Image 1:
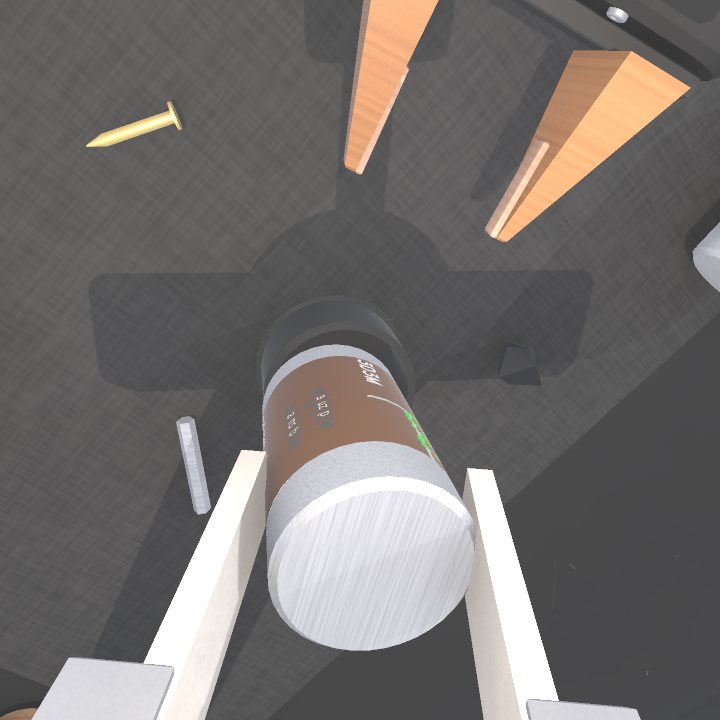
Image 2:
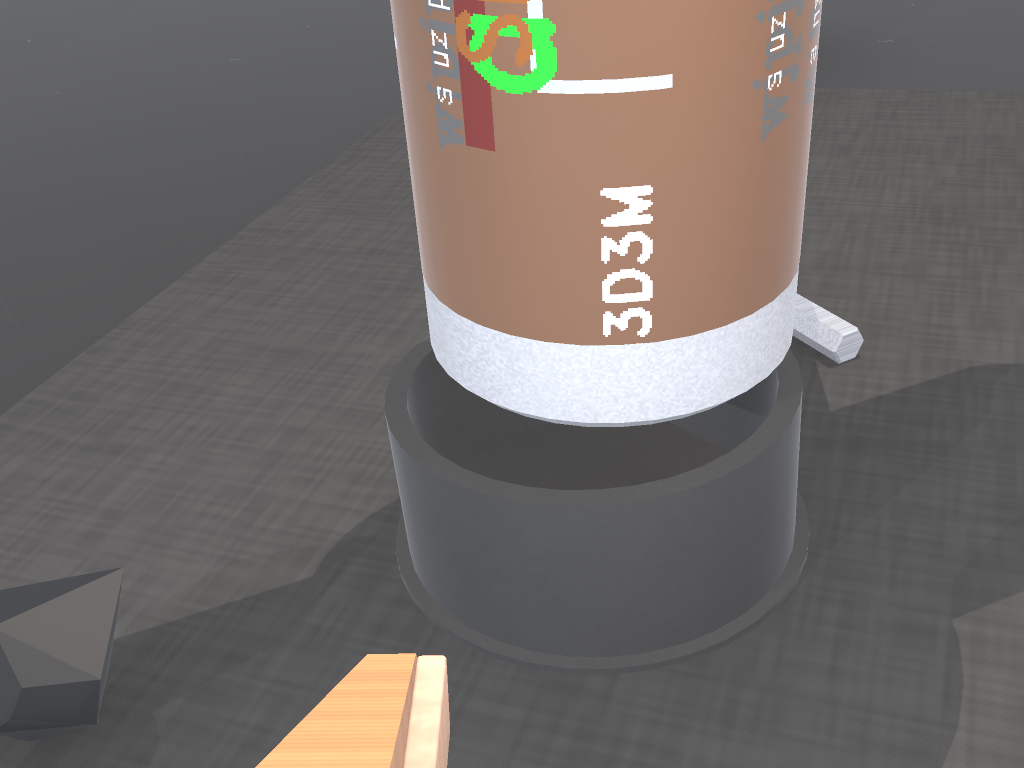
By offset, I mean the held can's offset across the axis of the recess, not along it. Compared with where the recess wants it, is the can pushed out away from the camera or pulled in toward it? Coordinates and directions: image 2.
Pushed out
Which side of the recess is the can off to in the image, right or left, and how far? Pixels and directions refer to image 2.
Right, 3.0 mm
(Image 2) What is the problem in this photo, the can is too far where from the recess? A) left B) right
B
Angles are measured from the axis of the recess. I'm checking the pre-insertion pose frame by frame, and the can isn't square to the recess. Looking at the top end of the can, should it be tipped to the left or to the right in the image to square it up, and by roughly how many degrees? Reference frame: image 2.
To the left, about 2°
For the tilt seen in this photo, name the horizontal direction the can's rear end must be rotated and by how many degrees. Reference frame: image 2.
Left, 2°
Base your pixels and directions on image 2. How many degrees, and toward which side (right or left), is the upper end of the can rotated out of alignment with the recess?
2° to the right
